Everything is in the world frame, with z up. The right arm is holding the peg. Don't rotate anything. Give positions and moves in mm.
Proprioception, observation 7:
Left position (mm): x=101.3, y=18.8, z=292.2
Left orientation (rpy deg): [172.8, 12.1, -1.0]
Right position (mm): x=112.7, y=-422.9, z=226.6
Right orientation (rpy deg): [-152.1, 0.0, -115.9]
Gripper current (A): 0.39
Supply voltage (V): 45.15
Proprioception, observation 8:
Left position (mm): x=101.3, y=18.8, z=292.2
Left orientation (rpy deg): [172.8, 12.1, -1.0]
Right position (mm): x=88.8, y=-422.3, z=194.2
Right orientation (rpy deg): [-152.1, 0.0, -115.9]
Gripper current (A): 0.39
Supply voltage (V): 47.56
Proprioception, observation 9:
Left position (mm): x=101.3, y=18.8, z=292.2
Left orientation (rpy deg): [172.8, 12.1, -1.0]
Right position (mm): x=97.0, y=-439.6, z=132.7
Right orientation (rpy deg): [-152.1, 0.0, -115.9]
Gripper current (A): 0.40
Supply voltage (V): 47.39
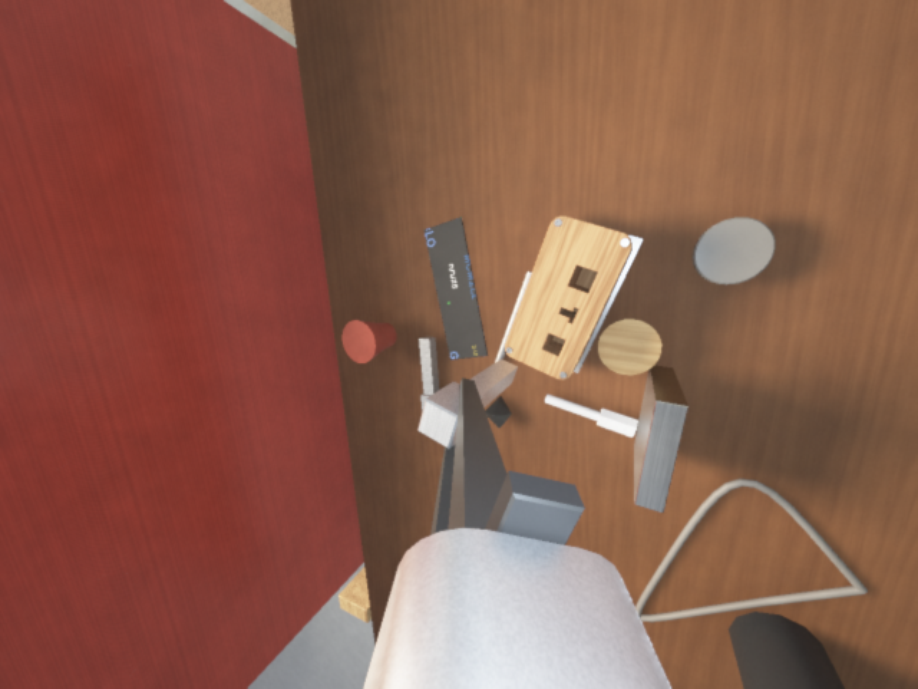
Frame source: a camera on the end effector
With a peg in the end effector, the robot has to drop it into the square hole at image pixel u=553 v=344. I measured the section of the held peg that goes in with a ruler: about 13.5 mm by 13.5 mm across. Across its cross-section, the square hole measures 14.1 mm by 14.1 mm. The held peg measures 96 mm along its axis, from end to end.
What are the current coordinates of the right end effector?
x=97.0, y=-439.6, z=132.7
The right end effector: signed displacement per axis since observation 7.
x=-15.7, y=-16.7, z=-93.9
